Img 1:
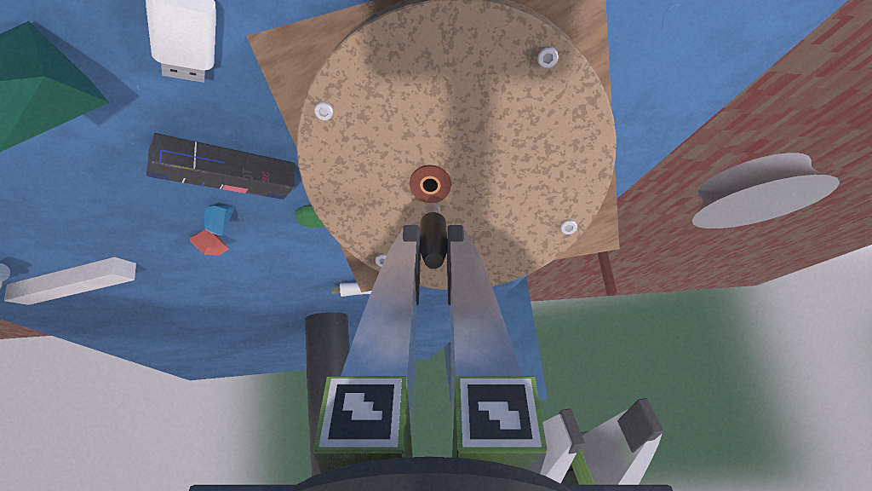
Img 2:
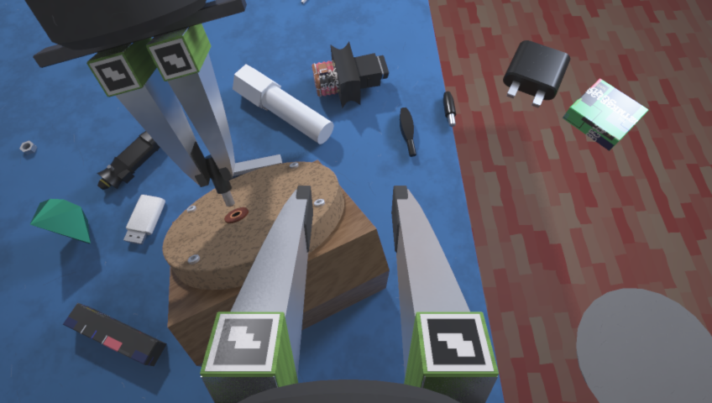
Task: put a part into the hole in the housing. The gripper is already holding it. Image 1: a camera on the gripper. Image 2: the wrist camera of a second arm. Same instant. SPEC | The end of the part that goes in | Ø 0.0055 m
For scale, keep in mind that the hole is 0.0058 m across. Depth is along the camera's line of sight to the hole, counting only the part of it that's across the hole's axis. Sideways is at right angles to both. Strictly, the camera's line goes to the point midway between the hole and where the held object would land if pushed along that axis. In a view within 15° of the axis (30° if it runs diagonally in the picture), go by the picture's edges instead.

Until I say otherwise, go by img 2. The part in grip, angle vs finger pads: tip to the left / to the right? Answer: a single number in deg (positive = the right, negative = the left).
-1
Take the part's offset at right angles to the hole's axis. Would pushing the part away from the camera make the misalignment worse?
No
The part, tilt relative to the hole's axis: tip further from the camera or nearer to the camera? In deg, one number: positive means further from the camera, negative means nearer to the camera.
-1
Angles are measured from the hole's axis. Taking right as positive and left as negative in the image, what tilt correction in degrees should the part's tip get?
4°
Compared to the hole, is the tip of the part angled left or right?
Left.
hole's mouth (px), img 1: (430, 185)
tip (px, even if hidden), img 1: (432, 208)
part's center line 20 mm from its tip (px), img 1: (433, 237)
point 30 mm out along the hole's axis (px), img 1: (425, 229)
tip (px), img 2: (231, 205)
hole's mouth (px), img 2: (236, 214)
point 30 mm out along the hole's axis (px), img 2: (215, 174)
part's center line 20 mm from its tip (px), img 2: (219, 177)
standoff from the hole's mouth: 0.9 cm
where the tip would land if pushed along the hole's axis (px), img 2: (237, 217)
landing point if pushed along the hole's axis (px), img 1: (434, 195)
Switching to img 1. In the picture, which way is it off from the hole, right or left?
right
